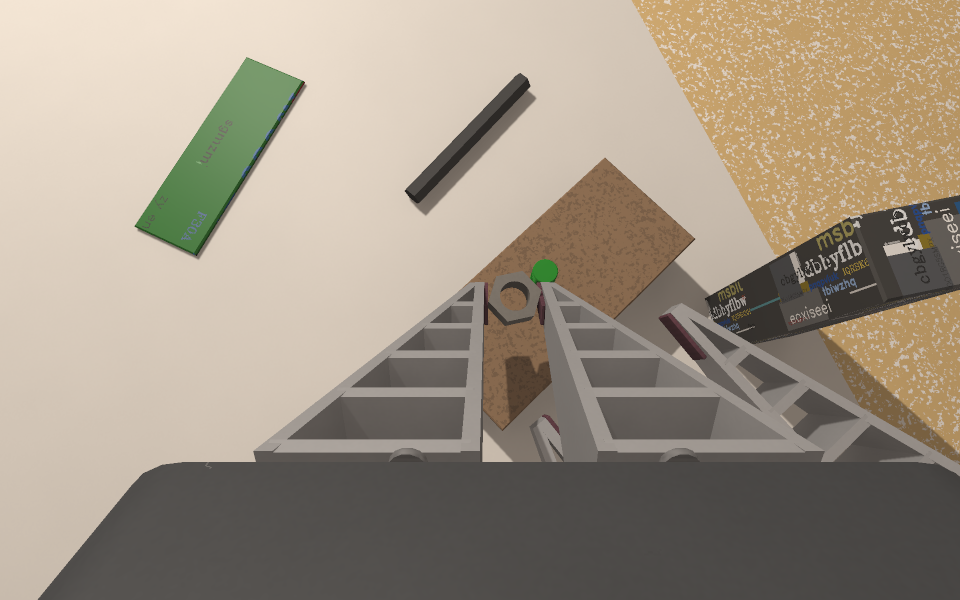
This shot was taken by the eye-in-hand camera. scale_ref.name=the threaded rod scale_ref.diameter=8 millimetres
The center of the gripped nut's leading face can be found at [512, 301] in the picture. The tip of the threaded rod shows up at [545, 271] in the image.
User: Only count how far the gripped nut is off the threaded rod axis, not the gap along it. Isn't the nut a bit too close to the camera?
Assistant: Yes
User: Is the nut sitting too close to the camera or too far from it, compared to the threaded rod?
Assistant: Too close
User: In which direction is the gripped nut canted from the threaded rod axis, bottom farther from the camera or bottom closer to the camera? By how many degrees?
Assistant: closer, 2°
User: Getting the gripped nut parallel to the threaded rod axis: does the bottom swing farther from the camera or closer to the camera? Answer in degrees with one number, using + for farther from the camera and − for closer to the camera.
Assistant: 2
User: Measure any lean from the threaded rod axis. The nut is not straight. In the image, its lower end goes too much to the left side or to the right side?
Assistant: left
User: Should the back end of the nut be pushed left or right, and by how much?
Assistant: Left, 4°
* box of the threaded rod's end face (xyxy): [532, 259, 557, 283]
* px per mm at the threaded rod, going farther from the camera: 3.1
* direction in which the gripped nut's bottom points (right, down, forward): [-0.08, 0.24, 0.97]
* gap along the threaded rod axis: 8 mm
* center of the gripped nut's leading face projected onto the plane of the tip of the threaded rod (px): [510, 308]
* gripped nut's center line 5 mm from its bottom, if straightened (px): [512, 297]
